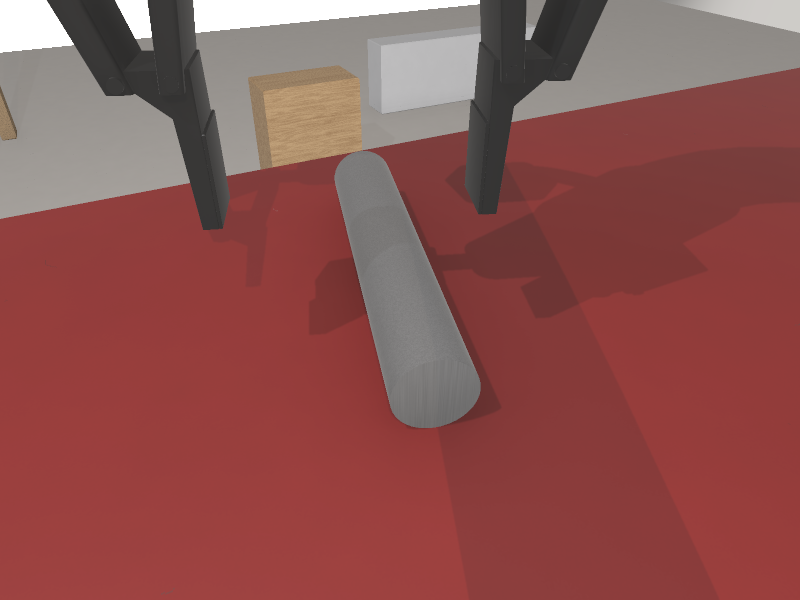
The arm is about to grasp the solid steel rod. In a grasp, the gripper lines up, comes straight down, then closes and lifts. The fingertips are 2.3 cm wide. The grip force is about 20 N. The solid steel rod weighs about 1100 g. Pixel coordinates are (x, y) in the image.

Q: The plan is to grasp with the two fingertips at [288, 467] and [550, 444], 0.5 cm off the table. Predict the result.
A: The fingers miss it, and close on air.
